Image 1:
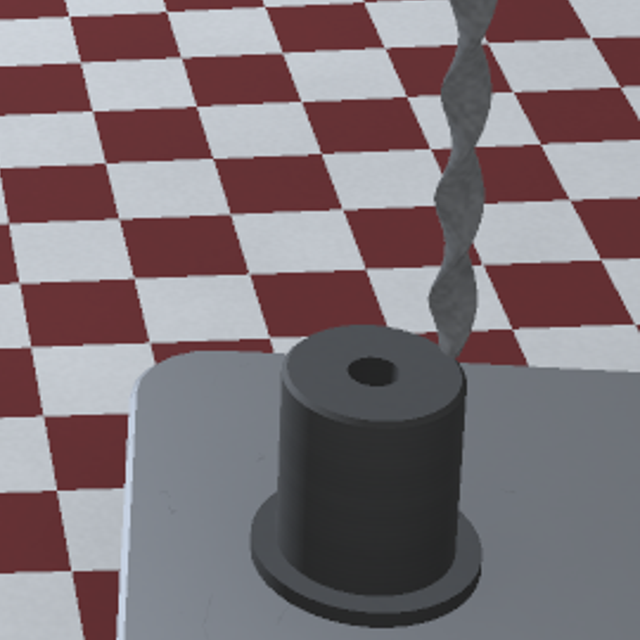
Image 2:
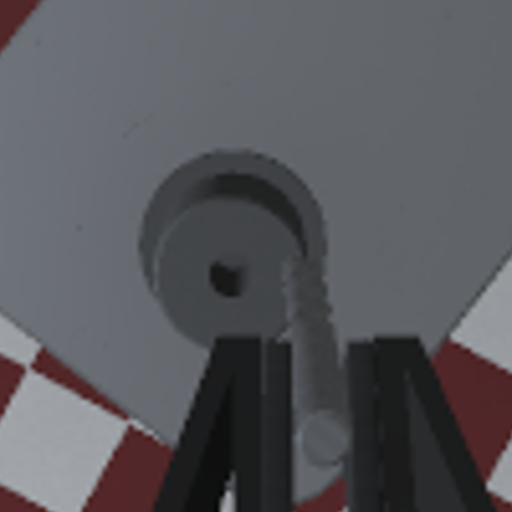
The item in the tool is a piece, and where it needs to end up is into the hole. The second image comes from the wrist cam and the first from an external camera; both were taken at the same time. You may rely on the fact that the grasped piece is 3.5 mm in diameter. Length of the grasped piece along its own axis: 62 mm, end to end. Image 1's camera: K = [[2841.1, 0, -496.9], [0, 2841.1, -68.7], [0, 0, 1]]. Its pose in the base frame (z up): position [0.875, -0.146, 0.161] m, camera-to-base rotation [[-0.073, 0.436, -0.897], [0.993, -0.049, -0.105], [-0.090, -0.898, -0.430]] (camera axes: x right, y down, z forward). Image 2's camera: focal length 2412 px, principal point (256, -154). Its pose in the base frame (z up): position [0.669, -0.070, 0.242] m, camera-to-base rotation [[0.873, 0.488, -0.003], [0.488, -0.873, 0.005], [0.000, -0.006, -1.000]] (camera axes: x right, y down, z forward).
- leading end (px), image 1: (449, 344)
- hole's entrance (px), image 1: (373, 371)
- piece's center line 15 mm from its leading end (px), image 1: (460, 174)
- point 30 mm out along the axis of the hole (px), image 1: (390, 34)
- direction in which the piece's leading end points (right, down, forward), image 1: [0.09, 0.90, 0.43]
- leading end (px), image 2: (304, 268)
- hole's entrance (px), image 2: (231, 275)
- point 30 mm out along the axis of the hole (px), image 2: (227, 342)
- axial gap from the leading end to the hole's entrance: 5.6 mm
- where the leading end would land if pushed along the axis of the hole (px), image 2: (303, 257)
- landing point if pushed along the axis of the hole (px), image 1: (446, 405)

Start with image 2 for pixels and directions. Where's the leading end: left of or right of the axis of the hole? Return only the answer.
right

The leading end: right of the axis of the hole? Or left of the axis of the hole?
right

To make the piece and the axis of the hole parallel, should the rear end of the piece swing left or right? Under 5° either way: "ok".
ok

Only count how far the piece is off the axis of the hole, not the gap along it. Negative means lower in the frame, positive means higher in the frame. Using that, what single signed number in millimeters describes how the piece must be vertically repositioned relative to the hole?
-1.6 mm
